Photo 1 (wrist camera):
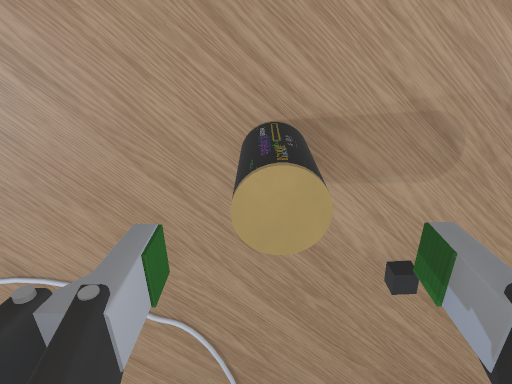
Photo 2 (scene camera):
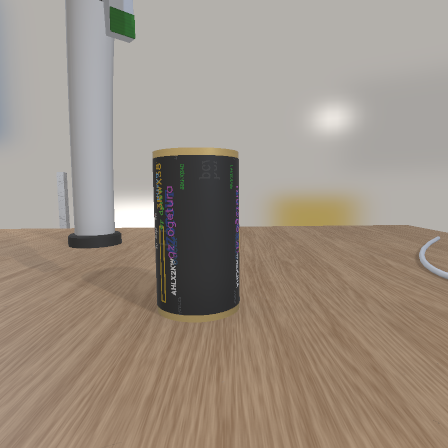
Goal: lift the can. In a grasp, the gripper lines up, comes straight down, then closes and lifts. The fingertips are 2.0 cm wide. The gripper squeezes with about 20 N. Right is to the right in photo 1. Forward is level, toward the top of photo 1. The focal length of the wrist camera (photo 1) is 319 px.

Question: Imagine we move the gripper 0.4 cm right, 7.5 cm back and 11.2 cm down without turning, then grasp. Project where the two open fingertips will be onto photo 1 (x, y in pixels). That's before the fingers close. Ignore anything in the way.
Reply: (222, 245) and (336, 244)

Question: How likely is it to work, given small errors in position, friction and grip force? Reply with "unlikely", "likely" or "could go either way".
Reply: unlikely
